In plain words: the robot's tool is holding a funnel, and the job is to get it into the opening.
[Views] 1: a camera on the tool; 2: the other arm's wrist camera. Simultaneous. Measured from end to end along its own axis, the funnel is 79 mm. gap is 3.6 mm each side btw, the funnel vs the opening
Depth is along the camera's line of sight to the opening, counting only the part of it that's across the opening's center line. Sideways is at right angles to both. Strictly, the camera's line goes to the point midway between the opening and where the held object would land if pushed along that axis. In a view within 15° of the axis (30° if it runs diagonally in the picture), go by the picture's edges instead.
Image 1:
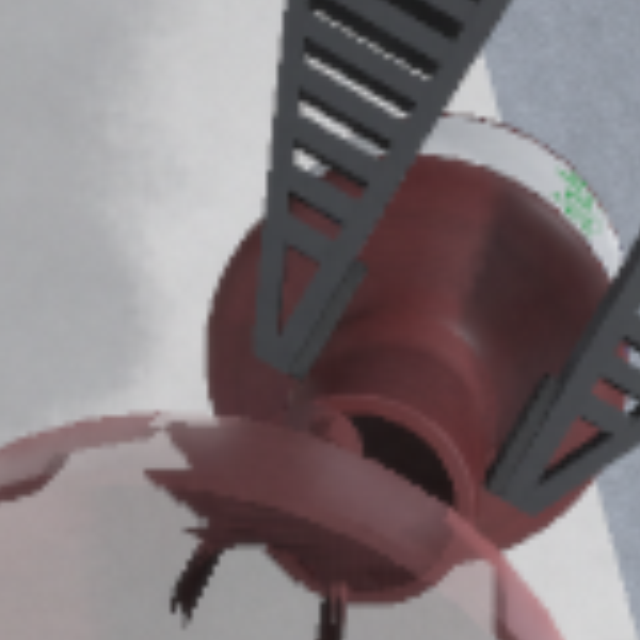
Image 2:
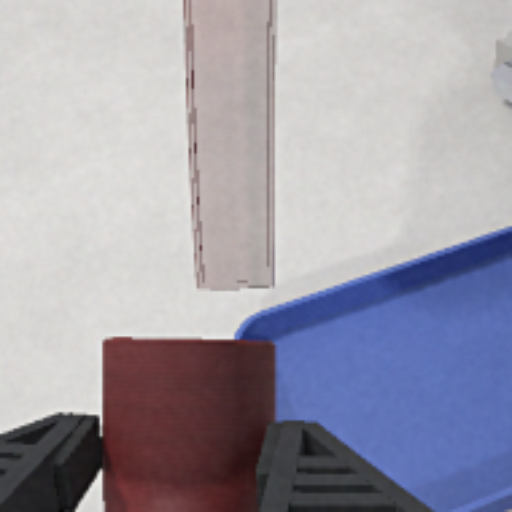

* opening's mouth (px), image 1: (359, 504)
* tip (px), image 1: (310, 454)
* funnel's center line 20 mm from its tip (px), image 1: (288, 522)
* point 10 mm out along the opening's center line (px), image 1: (344, 543)
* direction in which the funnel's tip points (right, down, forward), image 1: [-0.08, -0.19, 0.98]
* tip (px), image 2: (235, 288)
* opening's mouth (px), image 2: (189, 340)
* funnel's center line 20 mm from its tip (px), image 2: (231, 137)
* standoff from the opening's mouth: 6.8 mm
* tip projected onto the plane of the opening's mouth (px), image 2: (235, 340)
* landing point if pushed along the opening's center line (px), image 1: (323, 431)
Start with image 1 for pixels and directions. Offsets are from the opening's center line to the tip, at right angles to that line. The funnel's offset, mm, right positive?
-6.5 mm
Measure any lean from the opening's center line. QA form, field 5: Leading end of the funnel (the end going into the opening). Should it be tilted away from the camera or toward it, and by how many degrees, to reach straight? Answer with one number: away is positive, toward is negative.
-6°
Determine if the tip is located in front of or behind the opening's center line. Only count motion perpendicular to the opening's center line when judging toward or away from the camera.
in front
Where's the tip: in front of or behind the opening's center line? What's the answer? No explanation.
in front
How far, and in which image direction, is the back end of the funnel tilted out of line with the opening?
3° to the right
